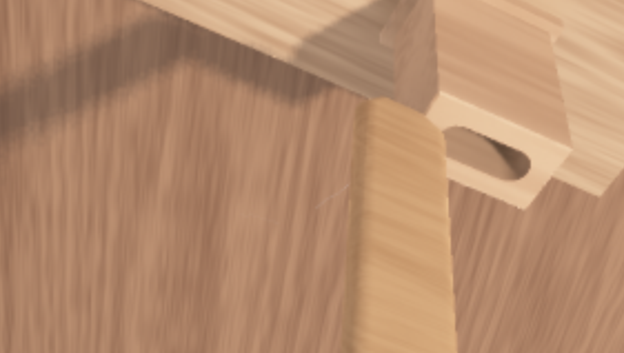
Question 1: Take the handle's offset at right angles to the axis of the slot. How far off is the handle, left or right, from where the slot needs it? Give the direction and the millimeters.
13.1 mm left
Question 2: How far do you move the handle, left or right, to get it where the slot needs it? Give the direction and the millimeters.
13.1 mm right
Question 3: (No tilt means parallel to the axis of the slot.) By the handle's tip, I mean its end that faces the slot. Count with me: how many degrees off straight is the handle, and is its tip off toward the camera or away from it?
3 degrees, away from the camera.
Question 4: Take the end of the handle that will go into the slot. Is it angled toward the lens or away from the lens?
Away from the lens
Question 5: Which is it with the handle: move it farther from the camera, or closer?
Move it farther from the camera, 9.6 mm.
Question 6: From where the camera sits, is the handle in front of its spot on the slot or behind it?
in front
